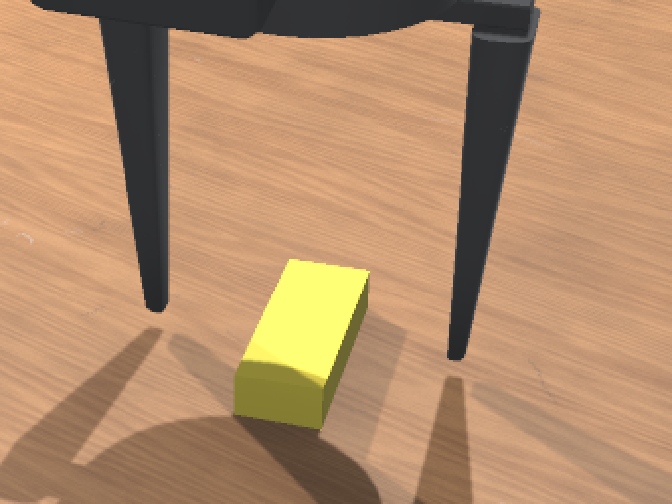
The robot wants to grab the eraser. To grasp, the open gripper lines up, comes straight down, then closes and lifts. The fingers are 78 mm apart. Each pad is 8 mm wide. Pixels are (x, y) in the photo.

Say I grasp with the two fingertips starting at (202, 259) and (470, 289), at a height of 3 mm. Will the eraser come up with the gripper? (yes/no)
no
